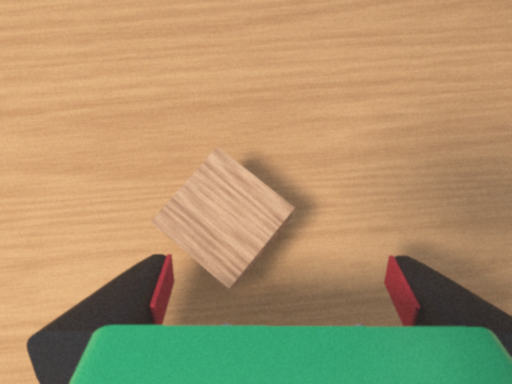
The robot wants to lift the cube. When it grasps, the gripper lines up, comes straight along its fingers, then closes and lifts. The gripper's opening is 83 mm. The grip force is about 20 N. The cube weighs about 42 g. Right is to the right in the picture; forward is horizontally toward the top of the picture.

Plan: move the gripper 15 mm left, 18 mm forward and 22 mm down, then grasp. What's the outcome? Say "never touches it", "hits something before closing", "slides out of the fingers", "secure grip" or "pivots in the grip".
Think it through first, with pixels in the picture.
Open fingertips: (152, 230) and (335, 231)
Their height above the table: 19 mm
Way in: clear.
The fingers overlap it by 34 mm from their tips.
Width at the pads: 55 mm
Once gripped, the pads press on it about 15° from head-on.
Weight: about 42 g
Center of mass: (226, 223)
The pads can hold that.
Answer: secure grip

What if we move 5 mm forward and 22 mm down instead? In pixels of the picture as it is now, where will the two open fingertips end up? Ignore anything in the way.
(183, 259) and (369, 260)

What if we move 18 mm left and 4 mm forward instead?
(127, 257) and (338, 258)

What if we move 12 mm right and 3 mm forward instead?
(204, 260) and (416, 261)
